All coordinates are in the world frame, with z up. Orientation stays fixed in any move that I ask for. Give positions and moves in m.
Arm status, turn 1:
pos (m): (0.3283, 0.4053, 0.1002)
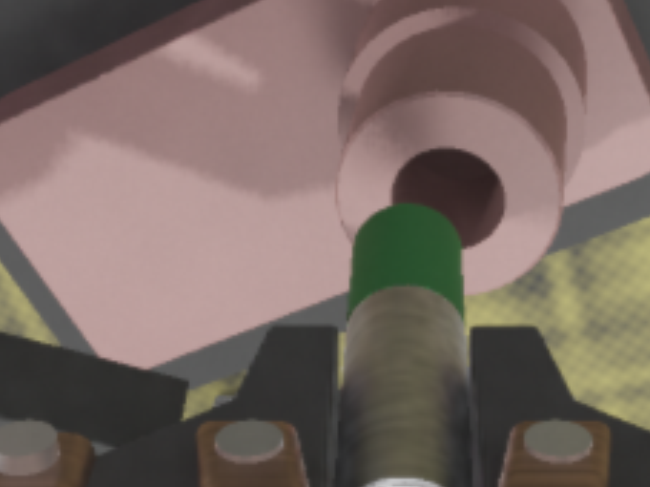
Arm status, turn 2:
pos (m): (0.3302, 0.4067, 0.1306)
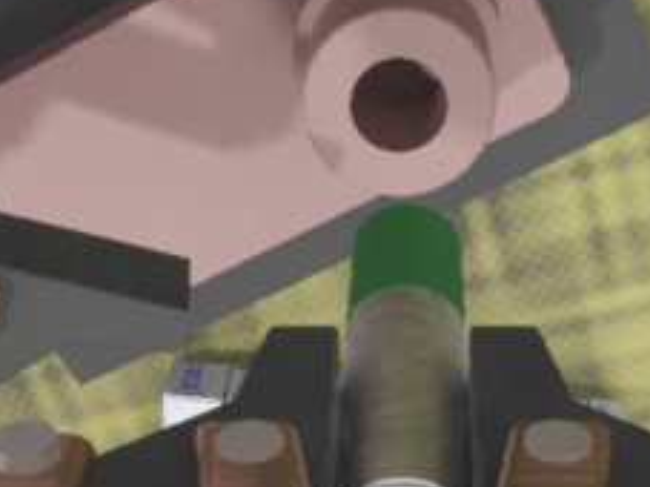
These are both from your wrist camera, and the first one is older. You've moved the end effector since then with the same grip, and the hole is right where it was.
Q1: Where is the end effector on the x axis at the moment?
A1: 0.3302
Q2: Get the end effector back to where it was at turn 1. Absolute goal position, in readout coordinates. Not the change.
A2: (0.3283, 0.4053, 0.1002)
